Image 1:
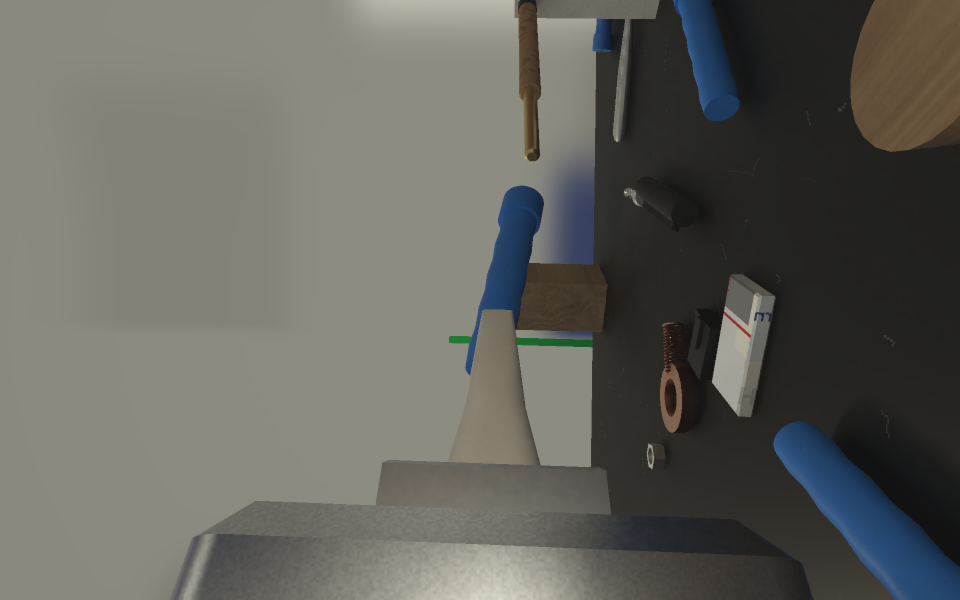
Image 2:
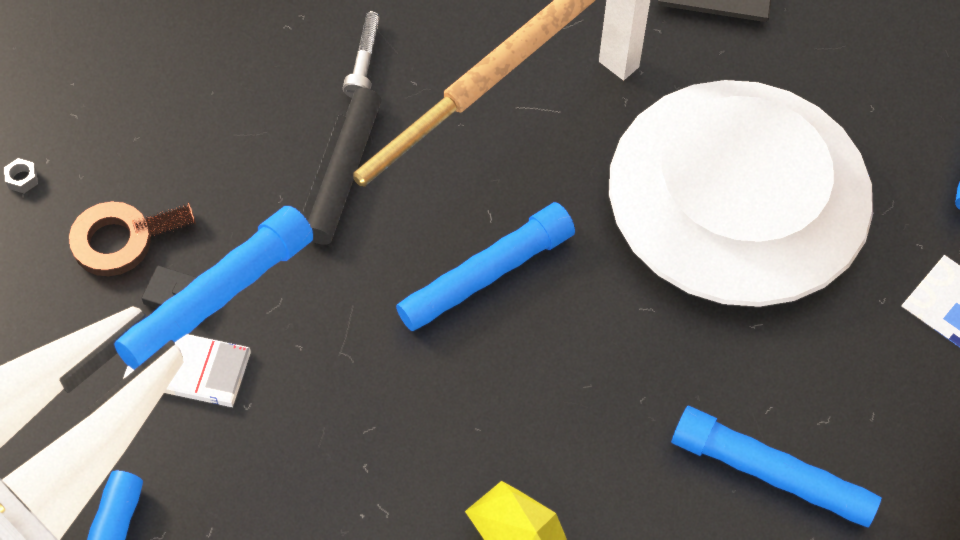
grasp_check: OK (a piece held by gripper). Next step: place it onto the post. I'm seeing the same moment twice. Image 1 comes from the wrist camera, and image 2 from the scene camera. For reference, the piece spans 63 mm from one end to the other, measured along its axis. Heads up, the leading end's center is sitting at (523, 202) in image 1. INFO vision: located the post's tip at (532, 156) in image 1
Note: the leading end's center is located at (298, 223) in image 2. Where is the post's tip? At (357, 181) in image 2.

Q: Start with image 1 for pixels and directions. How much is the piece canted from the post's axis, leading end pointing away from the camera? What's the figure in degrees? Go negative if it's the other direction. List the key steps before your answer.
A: If it were straight, the piece would be seen about 40° from end-on
It's seen about 38° from end-on
Its rear end leans 40 - 38 = 2° toward the camera, so its leading end points away from the camera
=> 2
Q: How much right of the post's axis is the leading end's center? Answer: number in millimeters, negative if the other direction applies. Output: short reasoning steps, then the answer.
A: Leading end at (523, 202), post at (532, 156)
Gap along the axis ≈ 23.0 mm
Pushed straight on, it lands at (522, 156)
Its miss has a component of 9.4 px left
Scale that way ≈ 3.01 px/mm
Offset = 9.4 / 3.01 = 3.1 mm
=> -3.1
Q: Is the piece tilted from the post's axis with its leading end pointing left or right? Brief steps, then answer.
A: Leading end at (523, 202)
30 mm back along its center line: (508, 270)
If it were straight, that would be at (524, 274)
The difference has a component of 16.0 px left
At about 3.69 px/mm, that's 16.0 / 3.69 = 4.3 mm
Its rear end leans asin(4.3 / 30) = 8° that way, so its leading end points right
=> right
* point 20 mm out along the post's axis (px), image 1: (533, 195)
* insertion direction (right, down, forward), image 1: [0.04, -0.77, 0.63]
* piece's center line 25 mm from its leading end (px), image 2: (233, 273)
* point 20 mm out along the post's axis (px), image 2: (307, 223)
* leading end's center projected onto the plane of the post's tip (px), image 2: (356, 175)
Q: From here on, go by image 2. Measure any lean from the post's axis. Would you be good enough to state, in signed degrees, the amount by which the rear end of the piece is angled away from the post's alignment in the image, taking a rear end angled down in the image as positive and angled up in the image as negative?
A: -2°
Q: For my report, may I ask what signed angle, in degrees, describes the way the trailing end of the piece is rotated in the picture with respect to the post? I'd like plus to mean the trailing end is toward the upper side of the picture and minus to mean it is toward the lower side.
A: +2°
